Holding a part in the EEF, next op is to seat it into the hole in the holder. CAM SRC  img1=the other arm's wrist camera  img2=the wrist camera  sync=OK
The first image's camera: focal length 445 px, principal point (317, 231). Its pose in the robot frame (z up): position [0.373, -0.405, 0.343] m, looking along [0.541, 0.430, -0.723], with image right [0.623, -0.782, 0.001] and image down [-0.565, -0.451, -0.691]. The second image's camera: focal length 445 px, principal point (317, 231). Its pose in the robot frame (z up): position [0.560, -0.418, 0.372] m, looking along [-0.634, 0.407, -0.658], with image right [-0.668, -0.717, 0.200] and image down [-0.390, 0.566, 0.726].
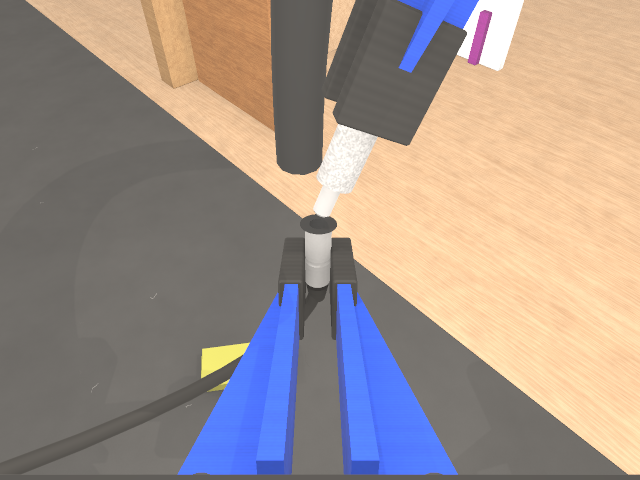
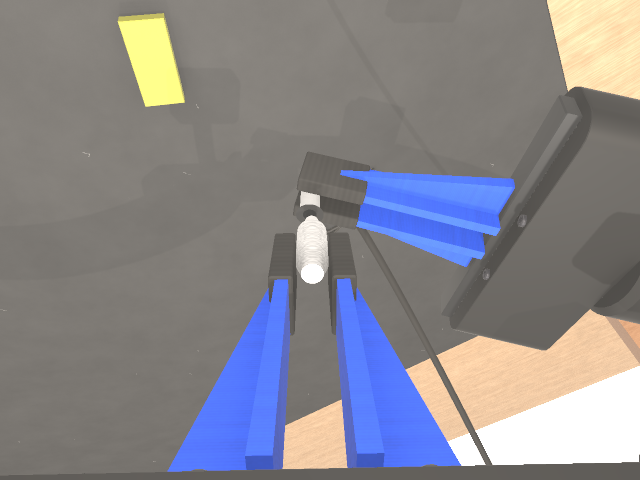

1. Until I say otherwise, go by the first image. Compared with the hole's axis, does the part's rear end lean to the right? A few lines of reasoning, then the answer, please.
Tip at (320, 213)
20 mm back along its center line: (346, 155)
If it were straight, that would be at (322, 151)
The difference has a component of 24.8 px to the right
At about 3.6 px/mm, that's 24.8 / 3.6 = 6.9 mm
Its rear end leans asin(6.9 / 20) = 20° that way, so its tip points to the left
Answer: Yes

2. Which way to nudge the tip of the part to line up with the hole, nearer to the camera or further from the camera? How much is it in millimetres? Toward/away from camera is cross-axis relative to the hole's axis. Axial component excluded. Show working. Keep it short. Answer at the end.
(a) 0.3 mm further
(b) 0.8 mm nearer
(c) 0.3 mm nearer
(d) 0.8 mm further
The first image: tip at (320, 213), hole at (318, 223)
The second image: tip at (311, 221), hole at (309, 214)
Let g be the gap along the axis, d the offset away from the first image's camera, and s the offset to the right in the first image
s ≈ 0.6 mm
In the first image it looks 3.2 mm out along the axis: 0.84 g + 0.54 d = 3.2
In the second image it looks 0.9 mm across the axis (right is positive): -0.99 d + 0.12 s = 0.9
Solving: g = 4.3 mm, d = -0.8 mm
Answer: d
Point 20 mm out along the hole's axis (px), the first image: (319, 164)
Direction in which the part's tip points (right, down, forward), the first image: [-0.36, 0.79, 0.50]
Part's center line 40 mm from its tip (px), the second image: (312, 270)
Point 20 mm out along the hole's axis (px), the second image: (308, 250)
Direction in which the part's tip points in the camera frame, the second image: [-0.02, -0.42, 0.91]
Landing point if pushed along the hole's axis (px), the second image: (311, 213)
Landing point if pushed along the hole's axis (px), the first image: (320, 225)

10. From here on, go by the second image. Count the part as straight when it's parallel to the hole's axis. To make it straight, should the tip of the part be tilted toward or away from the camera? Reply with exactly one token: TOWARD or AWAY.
TOWARD
